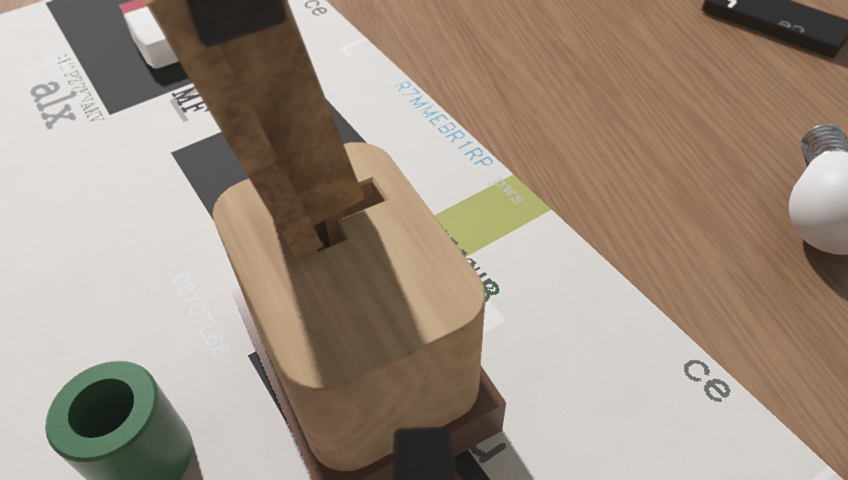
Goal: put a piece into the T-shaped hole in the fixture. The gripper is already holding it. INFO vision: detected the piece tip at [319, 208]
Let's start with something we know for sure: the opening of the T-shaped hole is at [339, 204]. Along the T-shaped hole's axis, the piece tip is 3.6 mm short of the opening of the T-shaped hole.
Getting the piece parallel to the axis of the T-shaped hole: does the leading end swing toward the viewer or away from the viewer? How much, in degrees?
toward, 4°
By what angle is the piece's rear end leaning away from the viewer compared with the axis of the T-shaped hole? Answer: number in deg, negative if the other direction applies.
-4
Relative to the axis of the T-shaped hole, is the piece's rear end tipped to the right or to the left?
left
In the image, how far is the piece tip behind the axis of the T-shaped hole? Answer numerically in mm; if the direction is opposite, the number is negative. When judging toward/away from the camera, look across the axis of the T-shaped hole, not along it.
-4
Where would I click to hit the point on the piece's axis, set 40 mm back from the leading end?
[257, 79]
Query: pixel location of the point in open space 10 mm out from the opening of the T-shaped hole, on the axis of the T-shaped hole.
[334, 174]
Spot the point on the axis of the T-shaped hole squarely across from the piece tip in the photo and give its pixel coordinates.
[338, 194]
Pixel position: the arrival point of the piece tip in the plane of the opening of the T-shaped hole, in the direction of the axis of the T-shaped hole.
[322, 219]
